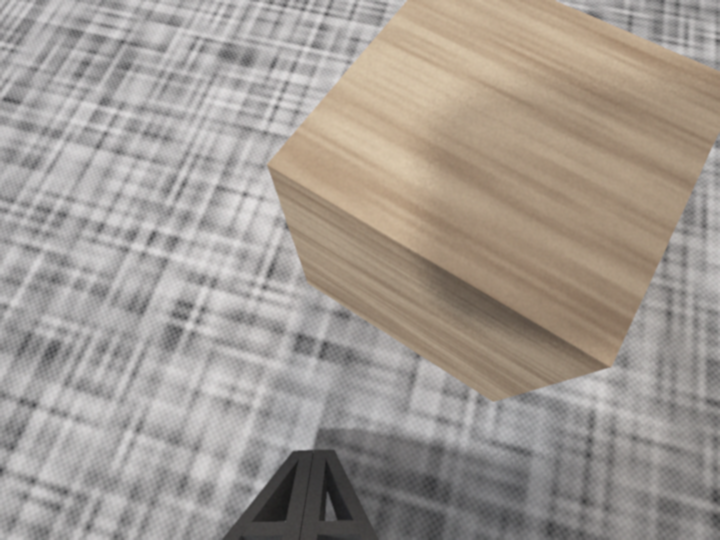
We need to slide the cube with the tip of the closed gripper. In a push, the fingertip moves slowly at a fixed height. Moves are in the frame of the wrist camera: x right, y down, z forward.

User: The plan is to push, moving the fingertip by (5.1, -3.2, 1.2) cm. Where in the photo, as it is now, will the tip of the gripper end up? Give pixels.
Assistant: (532, 306)

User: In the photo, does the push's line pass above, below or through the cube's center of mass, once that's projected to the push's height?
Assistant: Below it

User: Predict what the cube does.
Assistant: It slides, and turns counterclockwise by about 35° (seen from above).
